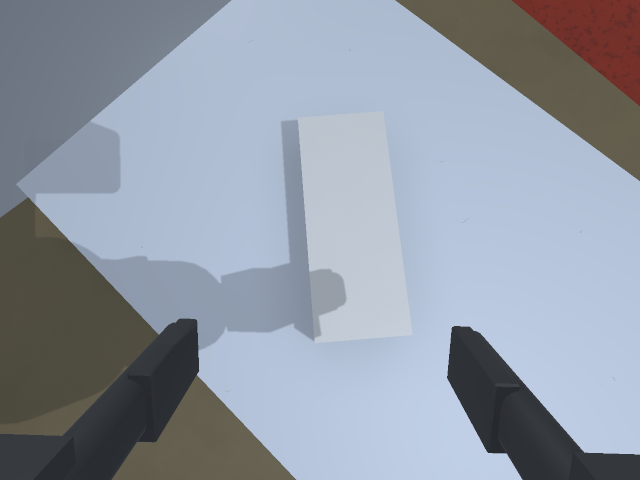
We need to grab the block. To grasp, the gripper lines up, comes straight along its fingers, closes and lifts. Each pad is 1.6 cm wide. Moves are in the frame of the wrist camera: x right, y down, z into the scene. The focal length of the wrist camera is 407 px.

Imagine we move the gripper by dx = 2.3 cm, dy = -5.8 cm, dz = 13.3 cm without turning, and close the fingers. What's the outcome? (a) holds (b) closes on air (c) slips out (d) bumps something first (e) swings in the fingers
a
